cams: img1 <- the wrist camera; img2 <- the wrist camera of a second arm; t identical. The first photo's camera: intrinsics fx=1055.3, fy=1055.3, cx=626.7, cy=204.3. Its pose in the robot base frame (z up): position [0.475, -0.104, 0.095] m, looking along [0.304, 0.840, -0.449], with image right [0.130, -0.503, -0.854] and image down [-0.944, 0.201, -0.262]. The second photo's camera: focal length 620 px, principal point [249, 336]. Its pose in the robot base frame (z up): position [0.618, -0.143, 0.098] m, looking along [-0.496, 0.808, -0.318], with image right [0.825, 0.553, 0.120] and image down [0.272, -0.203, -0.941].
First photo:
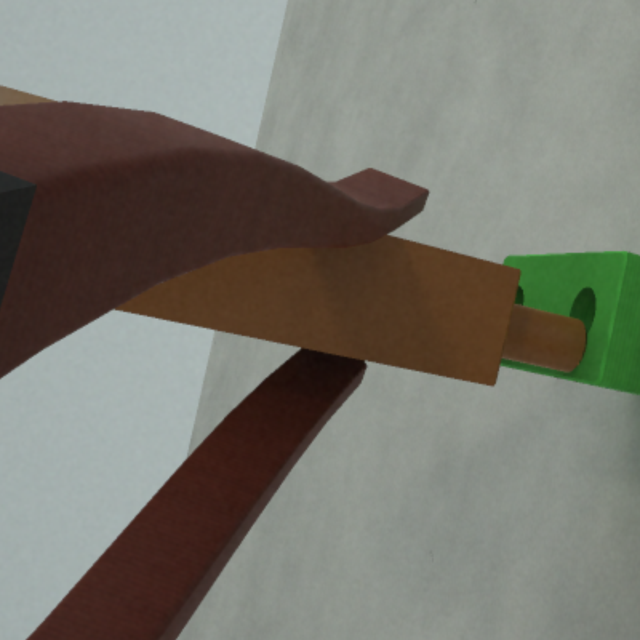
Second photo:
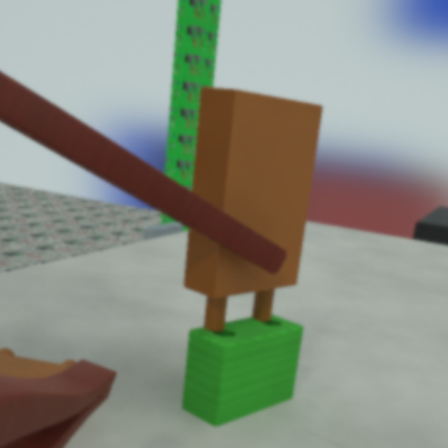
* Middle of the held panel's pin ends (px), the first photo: [539, 341]
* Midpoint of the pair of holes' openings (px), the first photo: [544, 311]
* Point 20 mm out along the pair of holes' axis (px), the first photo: [419, 281]
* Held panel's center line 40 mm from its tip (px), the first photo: [267, 279]
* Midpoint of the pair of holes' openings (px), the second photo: [249, 327]
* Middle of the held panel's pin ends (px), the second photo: [238, 323]
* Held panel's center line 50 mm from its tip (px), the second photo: [255, 184]
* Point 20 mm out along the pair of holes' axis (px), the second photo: [255, 273]
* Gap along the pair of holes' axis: 0.3 mm
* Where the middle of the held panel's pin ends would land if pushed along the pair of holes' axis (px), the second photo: [238, 324]
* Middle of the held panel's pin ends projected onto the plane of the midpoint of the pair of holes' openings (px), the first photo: [540, 341]
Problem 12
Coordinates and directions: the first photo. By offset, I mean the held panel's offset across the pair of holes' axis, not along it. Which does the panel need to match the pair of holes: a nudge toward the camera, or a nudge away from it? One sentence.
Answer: It needs a nudge away from the camera.
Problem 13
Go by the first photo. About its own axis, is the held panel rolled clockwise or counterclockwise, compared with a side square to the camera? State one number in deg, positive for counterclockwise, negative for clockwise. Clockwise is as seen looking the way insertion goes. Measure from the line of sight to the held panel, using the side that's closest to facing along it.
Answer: 2.1
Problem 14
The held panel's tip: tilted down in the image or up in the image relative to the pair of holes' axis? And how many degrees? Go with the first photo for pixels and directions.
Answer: 0.0 degrees
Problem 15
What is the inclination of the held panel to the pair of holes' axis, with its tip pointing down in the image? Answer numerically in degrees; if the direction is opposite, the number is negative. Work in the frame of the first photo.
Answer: 0.0
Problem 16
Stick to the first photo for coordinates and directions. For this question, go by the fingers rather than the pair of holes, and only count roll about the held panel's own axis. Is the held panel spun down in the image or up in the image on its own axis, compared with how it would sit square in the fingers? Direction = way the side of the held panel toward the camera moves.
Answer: Up
